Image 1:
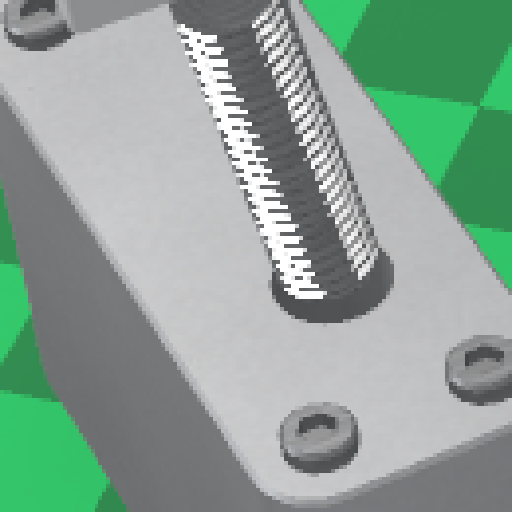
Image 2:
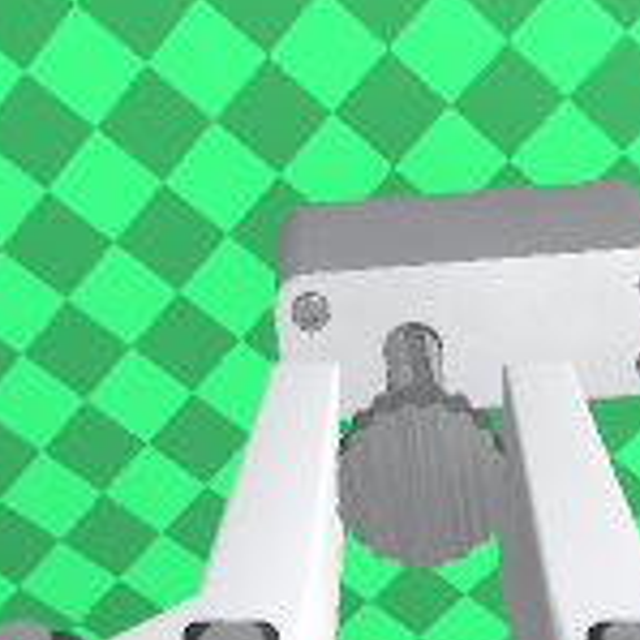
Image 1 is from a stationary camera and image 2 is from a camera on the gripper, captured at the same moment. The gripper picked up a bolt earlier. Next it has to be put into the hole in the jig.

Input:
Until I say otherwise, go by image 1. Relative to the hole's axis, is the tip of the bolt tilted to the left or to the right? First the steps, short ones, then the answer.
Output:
Tip at (328, 262)
20 mm back along its center line: (259, 82)
If it were straight, that would be at (293, 57)
The difference has a component of 38.4 px to the left
At about 14.36 px/mm, that's 38.4 / 14.36 = 2.7 mm
Its back end leans asin(2.7 / 20) = 8° that way, so its tip points to the right
Final answer: Right
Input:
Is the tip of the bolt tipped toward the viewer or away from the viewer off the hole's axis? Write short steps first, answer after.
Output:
Tip at (328, 262)
20 mm back along its center line: (259, 82)
If it were straight, that would be at (293, 57)
The difference has a component of 16.8 px toward the viewer
At about 9.58 px/mm, that's 16.8 / 9.58 = 1.8 mm
Its back end leans asin(1.8 / 20) = 5° that way, so its tip points away from the viewer
Final answer: Away
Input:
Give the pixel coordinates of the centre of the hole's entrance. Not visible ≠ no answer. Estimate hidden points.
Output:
(332, 279)
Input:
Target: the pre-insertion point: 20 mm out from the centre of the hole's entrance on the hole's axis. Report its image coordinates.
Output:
(298, 75)
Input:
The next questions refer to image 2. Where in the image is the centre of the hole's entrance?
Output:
(412, 350)
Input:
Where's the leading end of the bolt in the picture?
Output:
(413, 354)
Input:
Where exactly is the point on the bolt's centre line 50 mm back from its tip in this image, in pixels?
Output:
(420, 465)
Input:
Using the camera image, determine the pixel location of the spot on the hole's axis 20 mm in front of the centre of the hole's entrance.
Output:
(422, 407)
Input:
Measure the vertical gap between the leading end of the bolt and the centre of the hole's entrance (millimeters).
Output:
1.8 mm
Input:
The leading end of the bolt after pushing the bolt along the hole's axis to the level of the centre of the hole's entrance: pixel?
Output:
(412, 349)
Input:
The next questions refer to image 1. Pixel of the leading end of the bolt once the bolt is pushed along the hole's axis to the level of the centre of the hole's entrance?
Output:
(331, 279)
